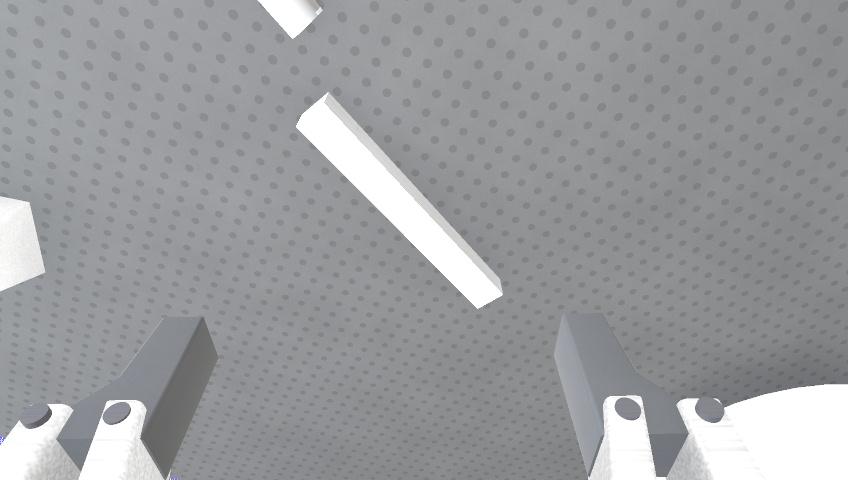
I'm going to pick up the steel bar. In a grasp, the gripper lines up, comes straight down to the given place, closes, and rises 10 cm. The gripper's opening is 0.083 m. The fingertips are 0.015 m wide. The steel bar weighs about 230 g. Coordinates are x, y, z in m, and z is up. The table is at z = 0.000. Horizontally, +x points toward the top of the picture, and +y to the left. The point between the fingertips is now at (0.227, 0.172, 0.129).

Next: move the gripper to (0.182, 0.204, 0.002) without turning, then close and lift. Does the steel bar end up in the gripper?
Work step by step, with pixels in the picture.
Open fingertips: (256, 211) and (423, 209)
Their height above the table: 0.002 m
Way in: a finger hits the steel bar at (442, 230).
Answer: No.
